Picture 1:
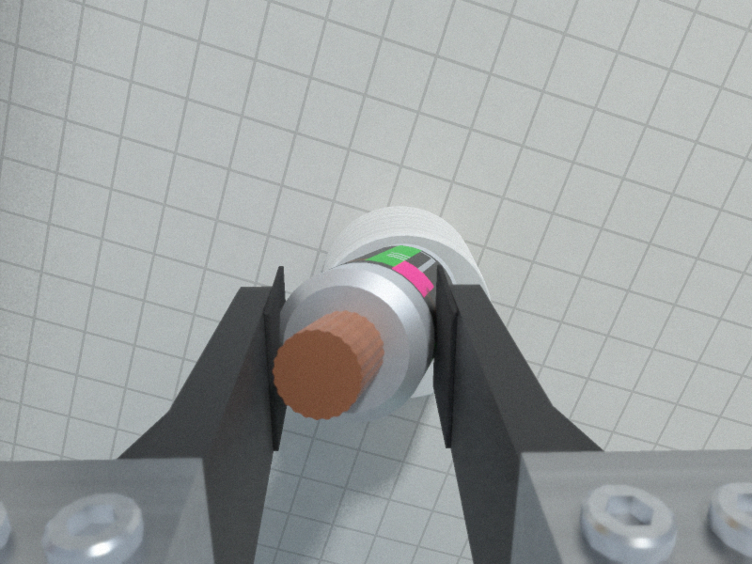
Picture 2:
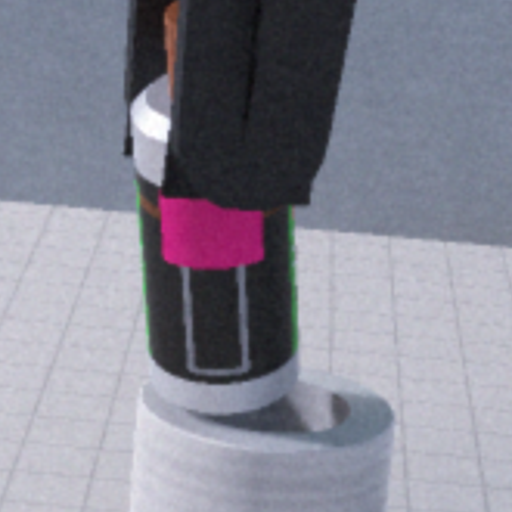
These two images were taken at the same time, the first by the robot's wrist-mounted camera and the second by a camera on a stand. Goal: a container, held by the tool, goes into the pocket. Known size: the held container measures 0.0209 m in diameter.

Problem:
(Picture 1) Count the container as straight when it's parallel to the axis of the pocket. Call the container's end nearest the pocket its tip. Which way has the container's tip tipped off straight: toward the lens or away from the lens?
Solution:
Away from the lens, by 12°.
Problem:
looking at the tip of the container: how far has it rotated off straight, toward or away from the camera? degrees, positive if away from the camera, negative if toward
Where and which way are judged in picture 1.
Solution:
+12°
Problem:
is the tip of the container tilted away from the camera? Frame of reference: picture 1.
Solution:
yes
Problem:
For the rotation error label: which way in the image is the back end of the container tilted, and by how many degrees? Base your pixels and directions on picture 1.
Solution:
Left, 11°
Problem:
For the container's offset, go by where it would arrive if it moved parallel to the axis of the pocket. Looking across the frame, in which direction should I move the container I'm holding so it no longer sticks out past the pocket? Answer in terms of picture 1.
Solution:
To the left.
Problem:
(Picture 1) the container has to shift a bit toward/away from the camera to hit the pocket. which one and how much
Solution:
away, 6 mm
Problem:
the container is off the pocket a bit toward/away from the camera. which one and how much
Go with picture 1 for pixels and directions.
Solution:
toward, 6 mm
